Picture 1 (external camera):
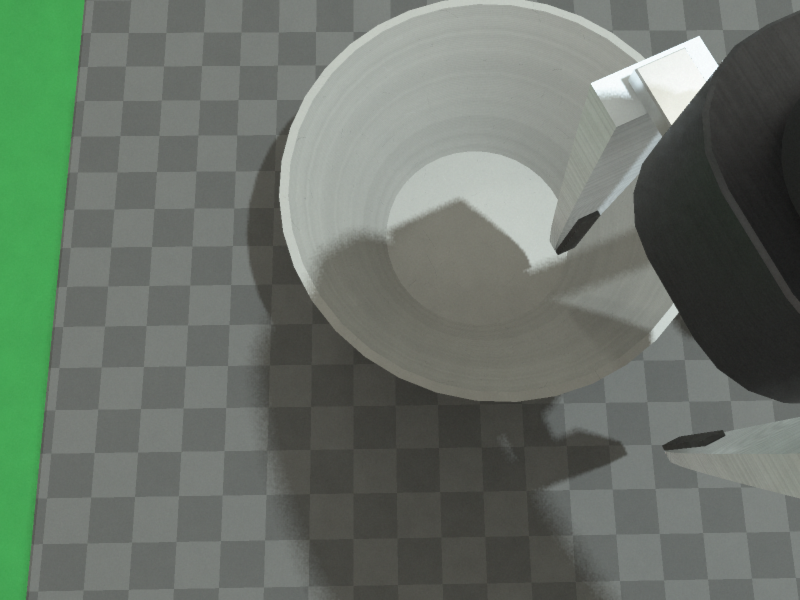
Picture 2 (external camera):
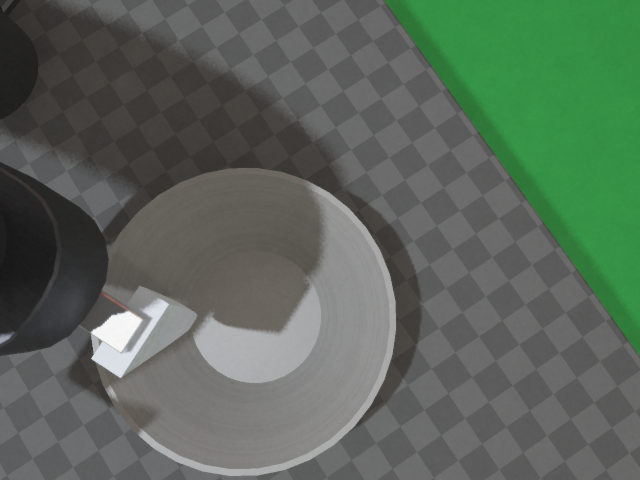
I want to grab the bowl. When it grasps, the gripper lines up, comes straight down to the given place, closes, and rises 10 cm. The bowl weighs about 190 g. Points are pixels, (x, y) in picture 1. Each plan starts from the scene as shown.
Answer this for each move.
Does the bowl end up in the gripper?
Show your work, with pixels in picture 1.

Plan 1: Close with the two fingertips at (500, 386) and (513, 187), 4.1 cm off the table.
Way in: a finger hits the bowl at (518, 391).
Answer: No

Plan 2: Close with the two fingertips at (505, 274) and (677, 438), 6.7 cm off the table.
Way in: clear.
Between the pads: nothing. They close 0.3 cm short of it.
Answer: No
